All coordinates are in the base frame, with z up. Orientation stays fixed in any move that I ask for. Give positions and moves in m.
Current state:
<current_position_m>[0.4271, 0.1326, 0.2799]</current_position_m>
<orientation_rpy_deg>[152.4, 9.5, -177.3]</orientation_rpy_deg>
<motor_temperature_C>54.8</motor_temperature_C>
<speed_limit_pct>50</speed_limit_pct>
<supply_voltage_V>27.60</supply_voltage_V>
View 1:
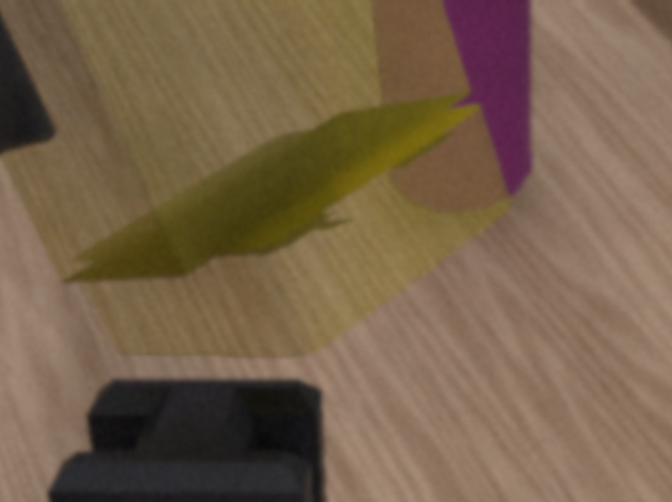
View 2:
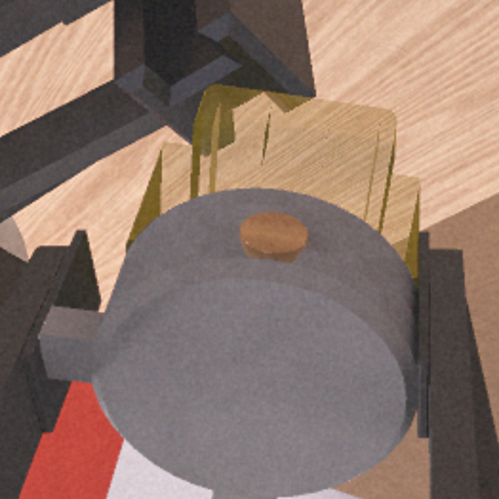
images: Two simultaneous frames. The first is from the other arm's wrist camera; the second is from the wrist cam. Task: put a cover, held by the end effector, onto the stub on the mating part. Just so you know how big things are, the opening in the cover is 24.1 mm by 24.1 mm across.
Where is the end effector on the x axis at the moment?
0.4271
